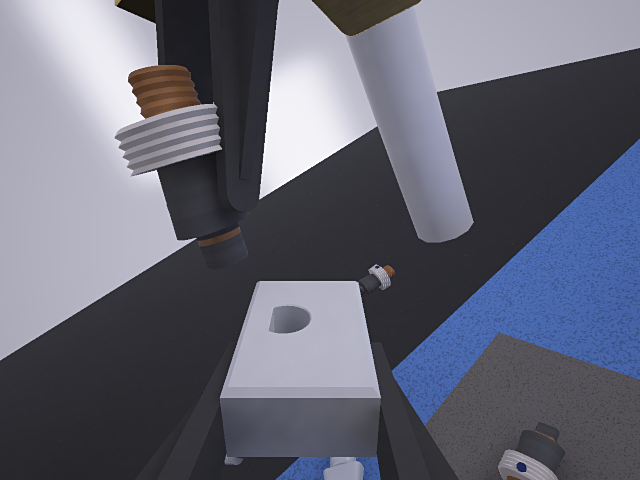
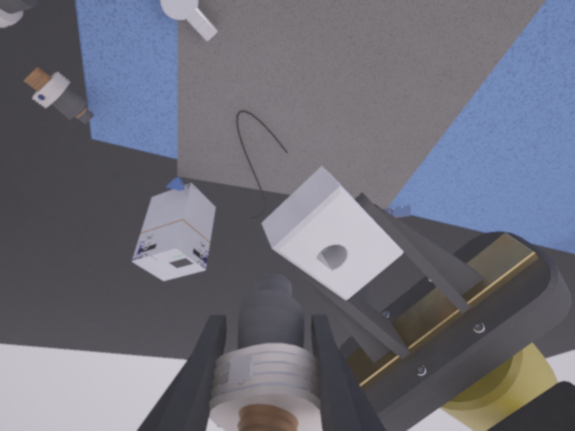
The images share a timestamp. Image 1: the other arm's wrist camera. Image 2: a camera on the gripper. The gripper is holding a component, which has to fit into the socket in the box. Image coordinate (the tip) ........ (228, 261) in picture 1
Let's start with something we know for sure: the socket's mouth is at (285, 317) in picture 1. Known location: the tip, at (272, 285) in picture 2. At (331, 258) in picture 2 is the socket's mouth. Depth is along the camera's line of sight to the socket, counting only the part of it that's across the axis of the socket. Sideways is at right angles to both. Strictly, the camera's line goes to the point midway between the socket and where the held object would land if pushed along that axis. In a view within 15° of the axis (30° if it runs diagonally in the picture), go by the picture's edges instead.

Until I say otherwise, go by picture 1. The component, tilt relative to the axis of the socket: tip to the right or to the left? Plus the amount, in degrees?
Right, 14 degrees

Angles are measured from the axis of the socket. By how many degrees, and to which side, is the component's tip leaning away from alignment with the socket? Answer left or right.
14 degrees, right

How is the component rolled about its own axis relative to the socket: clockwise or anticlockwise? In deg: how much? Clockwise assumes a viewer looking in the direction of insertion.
Clockwise, 15 degrees

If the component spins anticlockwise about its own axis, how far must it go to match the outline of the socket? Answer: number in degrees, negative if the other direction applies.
15

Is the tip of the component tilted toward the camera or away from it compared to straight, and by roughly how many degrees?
Toward the camera, 9°

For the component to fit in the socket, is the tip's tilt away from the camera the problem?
No

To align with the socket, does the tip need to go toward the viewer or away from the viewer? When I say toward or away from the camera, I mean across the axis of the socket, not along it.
Toward
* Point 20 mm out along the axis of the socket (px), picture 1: (282, 246)
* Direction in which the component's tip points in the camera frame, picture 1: [0.27, 0.93, 0.26]
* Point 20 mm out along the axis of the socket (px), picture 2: (355, 297)
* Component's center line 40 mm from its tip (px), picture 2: (269, 414)
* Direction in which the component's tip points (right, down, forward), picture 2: [-0.01, -0.63, 0.77]
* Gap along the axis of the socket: 8 mm
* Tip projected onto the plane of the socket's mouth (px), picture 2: (267, 269)
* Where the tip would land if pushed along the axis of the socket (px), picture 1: (230, 285)

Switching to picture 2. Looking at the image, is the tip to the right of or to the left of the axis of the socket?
Left

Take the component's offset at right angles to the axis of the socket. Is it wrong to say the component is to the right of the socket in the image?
Yes

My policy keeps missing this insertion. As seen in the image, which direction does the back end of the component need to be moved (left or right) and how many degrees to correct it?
Right, 17 degrees
